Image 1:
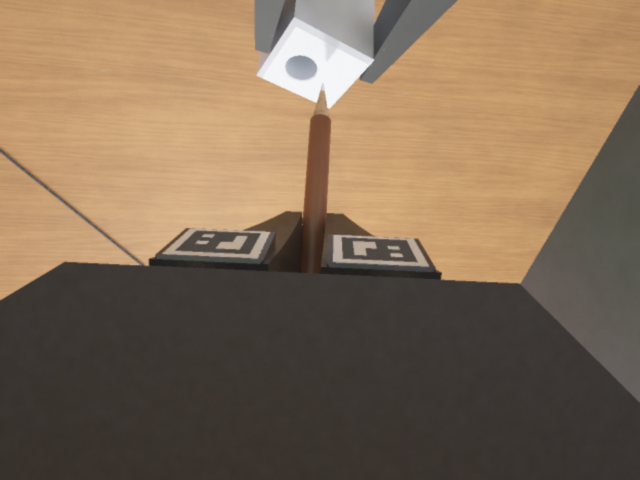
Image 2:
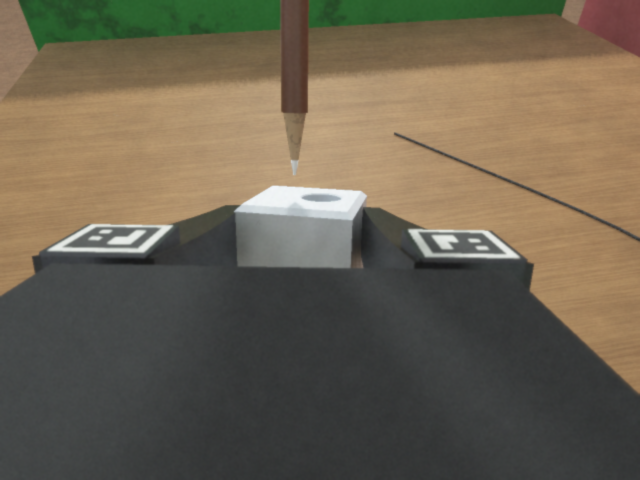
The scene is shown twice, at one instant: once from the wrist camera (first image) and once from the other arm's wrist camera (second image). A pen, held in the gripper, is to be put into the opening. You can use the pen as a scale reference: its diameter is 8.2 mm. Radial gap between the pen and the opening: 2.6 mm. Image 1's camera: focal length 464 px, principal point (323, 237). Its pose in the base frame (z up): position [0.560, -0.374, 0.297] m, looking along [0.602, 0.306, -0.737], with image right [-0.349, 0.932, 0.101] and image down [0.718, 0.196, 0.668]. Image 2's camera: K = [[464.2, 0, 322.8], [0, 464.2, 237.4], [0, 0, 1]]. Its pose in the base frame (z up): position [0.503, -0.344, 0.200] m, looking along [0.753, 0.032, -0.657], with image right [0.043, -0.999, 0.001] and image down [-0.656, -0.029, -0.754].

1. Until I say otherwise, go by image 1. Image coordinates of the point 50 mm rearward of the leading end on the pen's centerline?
(316, 189)
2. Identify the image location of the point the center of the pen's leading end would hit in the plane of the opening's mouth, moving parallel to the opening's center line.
(323, 68)
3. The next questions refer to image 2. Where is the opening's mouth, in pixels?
(321, 197)
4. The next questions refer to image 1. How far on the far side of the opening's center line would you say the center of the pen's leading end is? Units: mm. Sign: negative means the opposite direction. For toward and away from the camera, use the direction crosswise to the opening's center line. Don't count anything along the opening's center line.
-1.0
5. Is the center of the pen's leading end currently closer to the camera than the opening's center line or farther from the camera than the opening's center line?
Closer
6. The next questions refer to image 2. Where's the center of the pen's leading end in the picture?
(294, 175)
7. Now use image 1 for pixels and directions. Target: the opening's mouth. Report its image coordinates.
(301, 68)
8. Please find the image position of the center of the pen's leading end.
(323, 83)
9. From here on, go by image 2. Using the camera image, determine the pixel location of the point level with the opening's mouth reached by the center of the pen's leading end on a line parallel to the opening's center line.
(294, 198)
